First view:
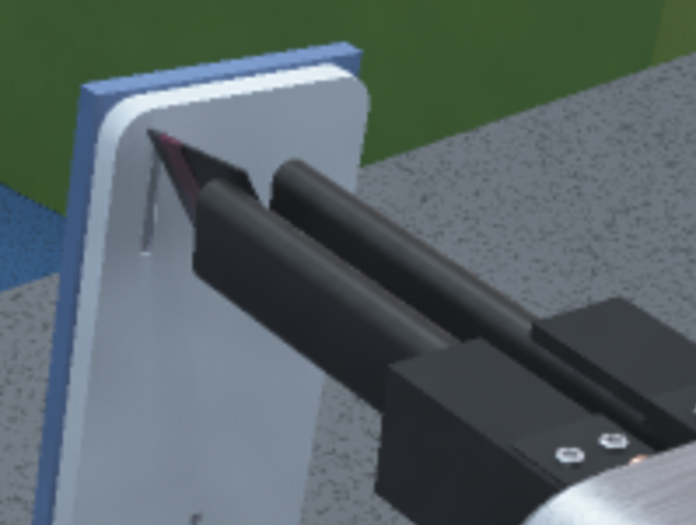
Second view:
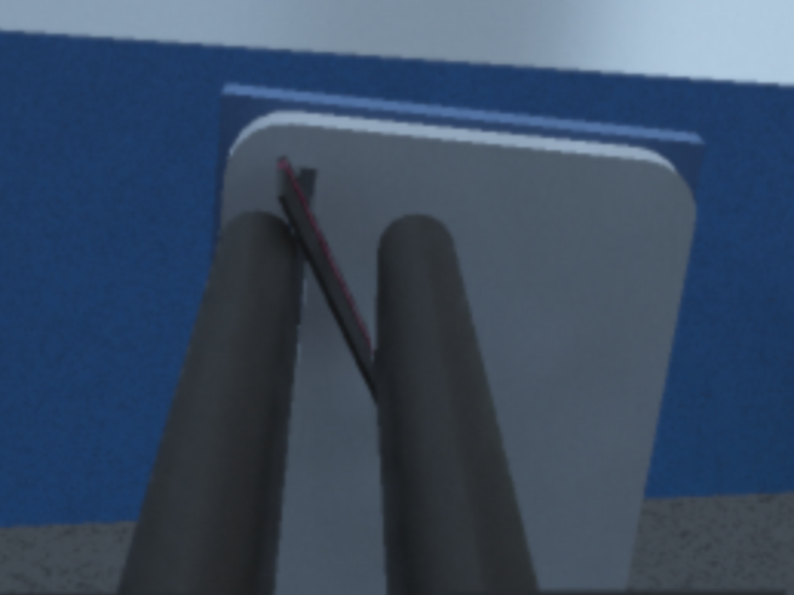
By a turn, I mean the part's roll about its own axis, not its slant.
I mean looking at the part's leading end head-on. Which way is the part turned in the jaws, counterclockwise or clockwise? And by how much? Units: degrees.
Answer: 26 degrees clockwise
